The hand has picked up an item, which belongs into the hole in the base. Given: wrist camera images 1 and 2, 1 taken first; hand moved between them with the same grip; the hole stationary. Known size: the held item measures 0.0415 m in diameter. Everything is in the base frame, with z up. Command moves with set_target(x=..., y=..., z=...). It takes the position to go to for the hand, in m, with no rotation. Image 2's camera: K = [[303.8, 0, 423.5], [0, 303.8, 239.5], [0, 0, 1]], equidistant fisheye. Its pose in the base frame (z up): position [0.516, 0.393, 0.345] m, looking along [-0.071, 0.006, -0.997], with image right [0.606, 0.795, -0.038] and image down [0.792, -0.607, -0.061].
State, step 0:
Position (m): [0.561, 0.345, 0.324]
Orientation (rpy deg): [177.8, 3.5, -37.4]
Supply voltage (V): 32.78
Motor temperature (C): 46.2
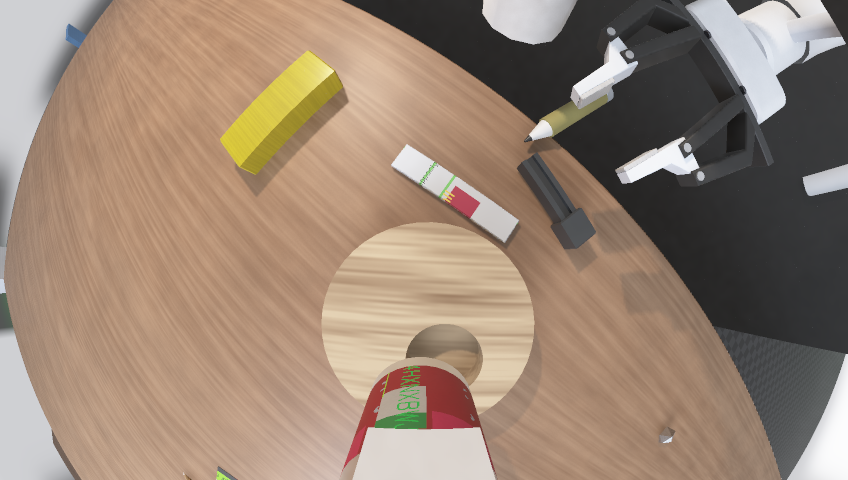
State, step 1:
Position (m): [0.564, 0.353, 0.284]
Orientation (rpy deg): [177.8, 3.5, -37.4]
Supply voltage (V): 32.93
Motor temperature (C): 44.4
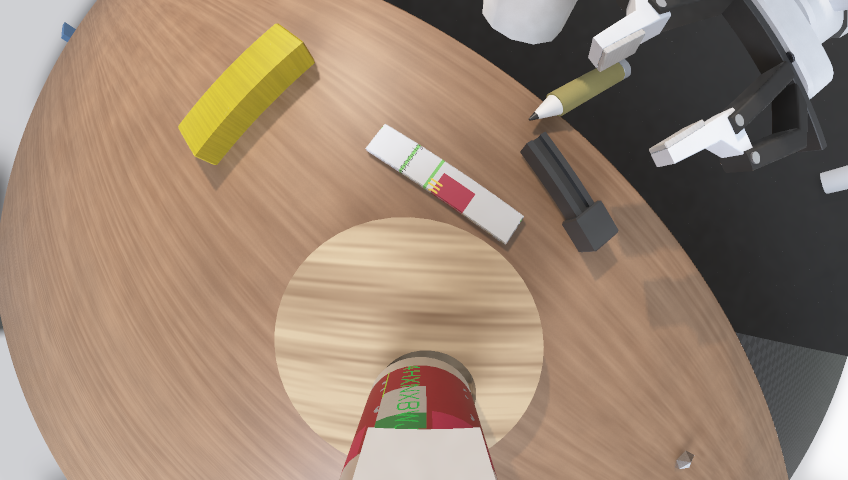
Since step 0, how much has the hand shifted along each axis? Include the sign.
[0.003, 0.008, -0.040]
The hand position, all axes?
[0.564, 0.353, 0.284]
